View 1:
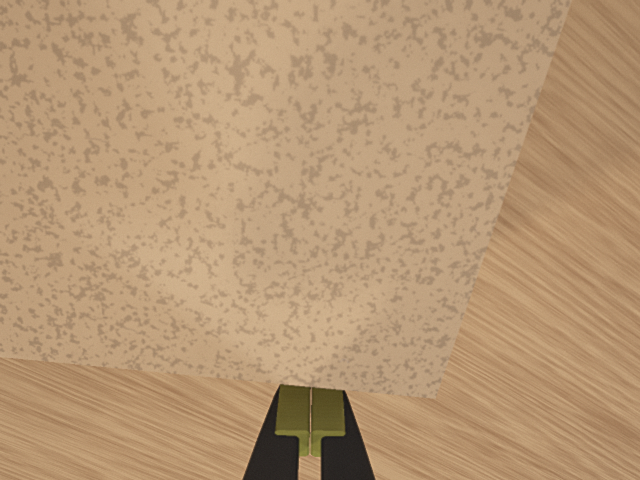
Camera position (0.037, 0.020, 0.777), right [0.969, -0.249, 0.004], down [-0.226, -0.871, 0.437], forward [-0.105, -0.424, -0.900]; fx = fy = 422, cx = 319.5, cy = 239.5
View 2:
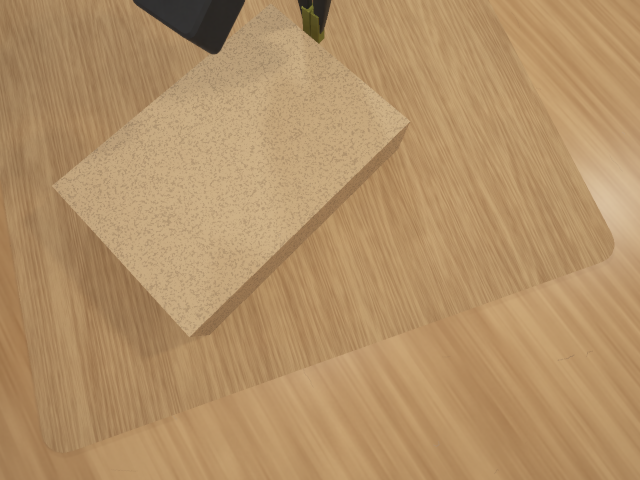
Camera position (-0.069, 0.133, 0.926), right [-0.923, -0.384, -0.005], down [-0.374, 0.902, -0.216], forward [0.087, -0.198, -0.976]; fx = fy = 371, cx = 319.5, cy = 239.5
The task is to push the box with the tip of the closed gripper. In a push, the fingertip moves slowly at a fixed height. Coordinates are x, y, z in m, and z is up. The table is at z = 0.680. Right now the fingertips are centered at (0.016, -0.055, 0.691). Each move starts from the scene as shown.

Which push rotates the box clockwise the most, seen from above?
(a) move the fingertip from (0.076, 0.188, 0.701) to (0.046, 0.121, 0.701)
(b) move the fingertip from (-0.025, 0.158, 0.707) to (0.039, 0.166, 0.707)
(b)

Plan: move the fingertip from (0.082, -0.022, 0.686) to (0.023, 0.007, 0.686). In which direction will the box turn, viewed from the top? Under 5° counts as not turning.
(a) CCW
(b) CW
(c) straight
b

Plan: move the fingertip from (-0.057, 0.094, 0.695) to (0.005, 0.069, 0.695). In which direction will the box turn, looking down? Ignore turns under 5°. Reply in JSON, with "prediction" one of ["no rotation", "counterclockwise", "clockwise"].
{"prediction": "no rotation"}

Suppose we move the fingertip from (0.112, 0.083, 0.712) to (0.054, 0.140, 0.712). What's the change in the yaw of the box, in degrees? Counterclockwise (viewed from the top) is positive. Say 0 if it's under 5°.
30

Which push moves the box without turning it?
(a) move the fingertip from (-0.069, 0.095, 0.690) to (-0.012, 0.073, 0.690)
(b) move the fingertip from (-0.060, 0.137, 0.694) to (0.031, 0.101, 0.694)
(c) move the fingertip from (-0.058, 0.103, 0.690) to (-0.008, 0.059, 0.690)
(a)

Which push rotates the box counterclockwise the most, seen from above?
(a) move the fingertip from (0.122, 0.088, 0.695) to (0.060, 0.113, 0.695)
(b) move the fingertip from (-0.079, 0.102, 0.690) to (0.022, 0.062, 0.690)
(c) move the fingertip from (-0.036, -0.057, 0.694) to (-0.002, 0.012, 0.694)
(a)
